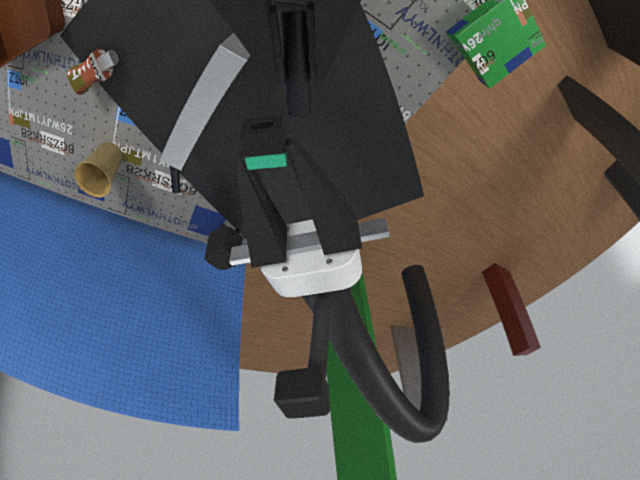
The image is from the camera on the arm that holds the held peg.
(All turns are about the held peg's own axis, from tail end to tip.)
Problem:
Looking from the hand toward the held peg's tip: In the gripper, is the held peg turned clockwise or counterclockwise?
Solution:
Clockwise
